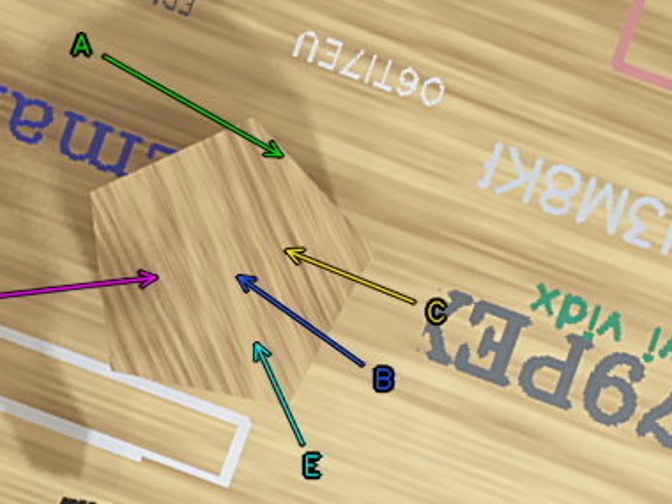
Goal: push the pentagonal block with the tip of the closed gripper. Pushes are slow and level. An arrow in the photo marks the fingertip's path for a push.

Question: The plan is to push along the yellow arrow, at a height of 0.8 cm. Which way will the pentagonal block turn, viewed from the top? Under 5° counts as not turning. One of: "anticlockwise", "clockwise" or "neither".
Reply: anticlockwise
